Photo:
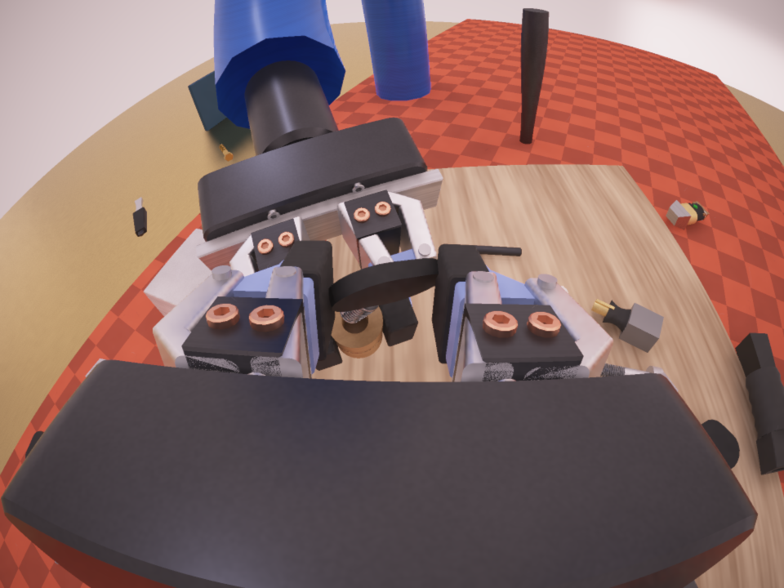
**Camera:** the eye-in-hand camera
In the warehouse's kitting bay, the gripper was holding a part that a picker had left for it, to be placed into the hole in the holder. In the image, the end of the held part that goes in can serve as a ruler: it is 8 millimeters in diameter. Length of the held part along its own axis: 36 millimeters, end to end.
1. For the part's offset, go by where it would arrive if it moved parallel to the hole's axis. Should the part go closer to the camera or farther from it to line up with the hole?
Closer
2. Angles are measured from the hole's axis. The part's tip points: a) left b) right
a
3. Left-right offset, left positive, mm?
0.8 mm
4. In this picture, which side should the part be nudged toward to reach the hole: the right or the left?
It should be nudged toward the right.
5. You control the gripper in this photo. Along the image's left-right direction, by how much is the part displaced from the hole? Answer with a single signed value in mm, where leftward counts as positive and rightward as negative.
+0.8 mm
